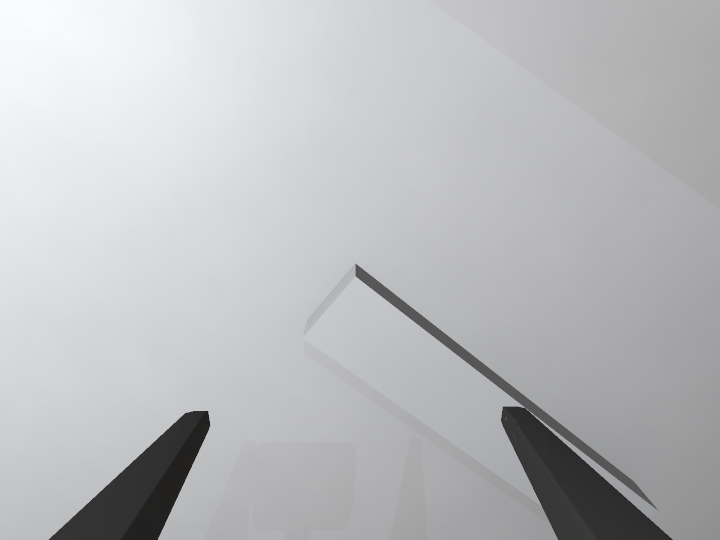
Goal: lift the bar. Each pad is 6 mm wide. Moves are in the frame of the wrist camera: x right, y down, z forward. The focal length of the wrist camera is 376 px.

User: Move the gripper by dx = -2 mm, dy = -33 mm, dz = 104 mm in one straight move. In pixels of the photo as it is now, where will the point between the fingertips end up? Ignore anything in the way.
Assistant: (355, 286)

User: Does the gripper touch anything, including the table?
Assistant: Yes

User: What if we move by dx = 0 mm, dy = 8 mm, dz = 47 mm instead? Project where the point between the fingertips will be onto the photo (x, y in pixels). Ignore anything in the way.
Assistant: (357, 391)

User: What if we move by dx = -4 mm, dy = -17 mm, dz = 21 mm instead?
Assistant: (346, 343)

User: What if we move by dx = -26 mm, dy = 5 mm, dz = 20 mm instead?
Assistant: (282, 407)

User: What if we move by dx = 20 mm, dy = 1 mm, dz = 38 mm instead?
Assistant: (408, 380)
